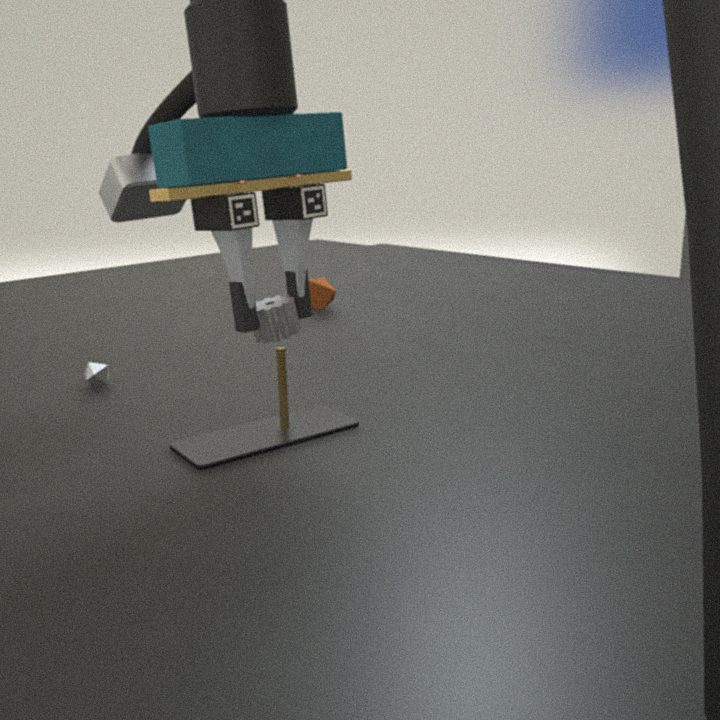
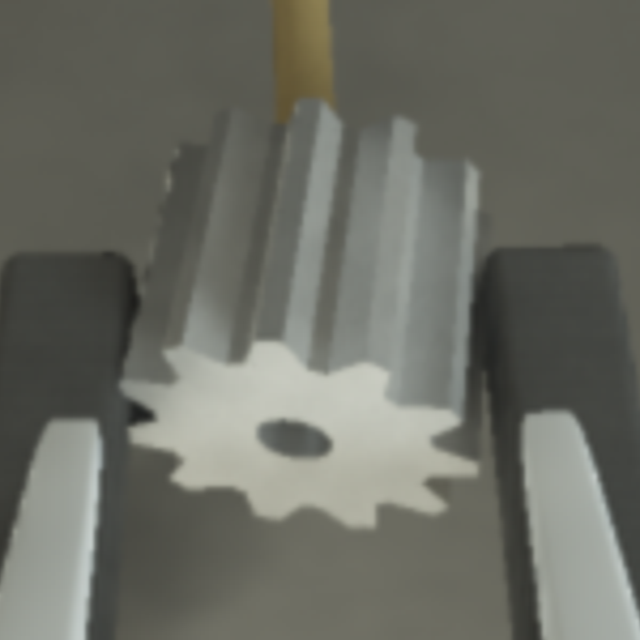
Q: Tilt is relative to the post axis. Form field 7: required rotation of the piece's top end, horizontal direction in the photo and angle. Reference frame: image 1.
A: Right, 11°
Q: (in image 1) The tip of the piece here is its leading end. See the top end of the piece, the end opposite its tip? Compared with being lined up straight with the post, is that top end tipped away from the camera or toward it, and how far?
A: Toward the camera, 3 degrees.
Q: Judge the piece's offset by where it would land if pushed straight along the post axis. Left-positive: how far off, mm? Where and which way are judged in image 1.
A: 1 mm
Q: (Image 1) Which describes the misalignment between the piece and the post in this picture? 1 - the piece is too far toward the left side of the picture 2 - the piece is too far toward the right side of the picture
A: 1
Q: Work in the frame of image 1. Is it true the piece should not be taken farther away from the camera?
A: Yes
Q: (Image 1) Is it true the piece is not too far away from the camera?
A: No
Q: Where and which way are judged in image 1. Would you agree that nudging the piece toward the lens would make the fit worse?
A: No
